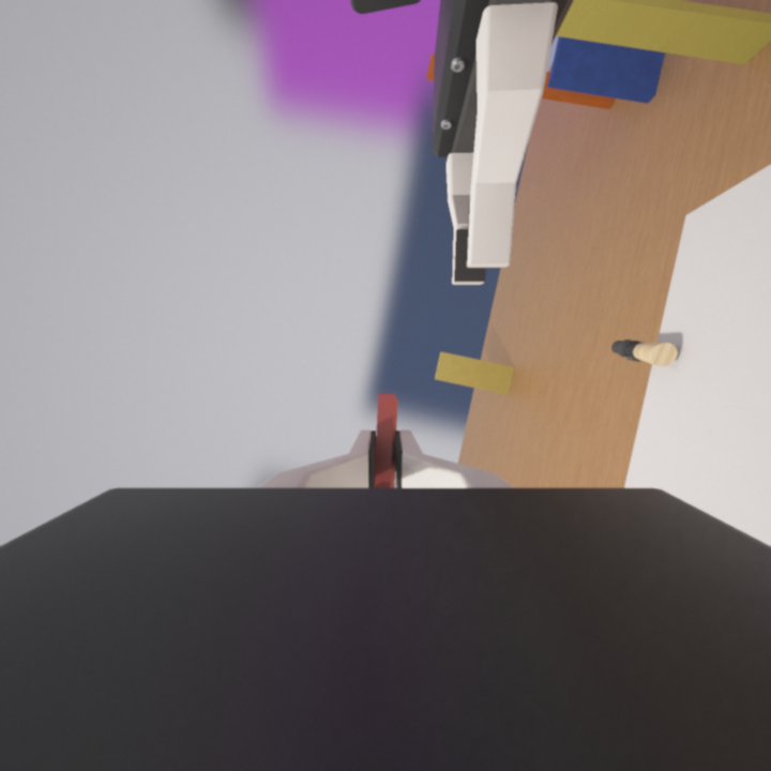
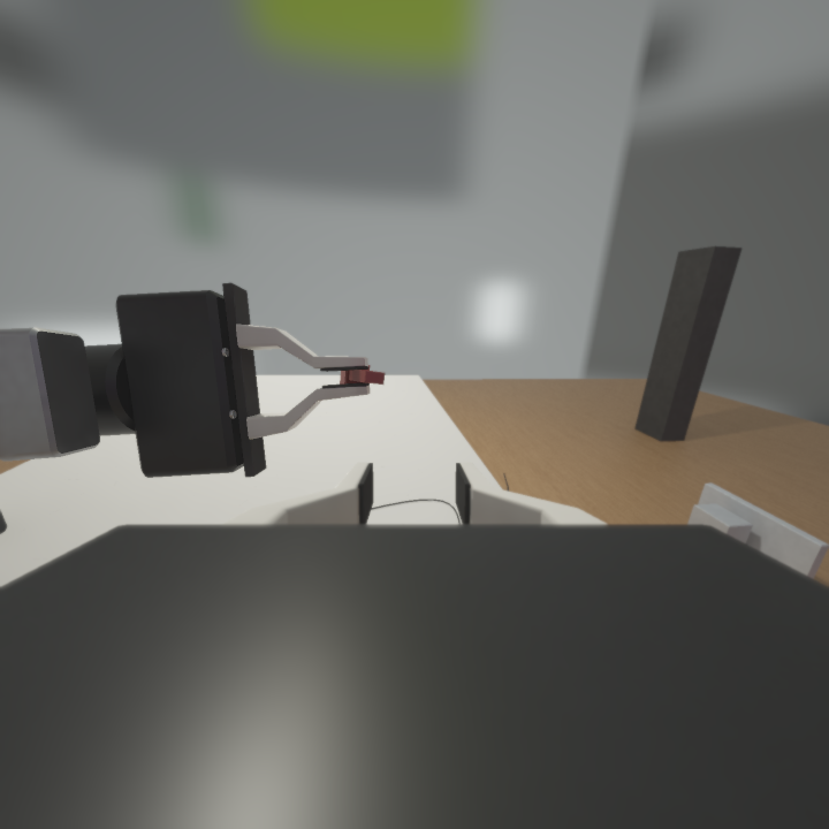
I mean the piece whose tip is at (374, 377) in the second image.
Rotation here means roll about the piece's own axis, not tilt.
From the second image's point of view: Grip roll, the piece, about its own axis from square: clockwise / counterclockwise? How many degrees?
10 degrees clockwise
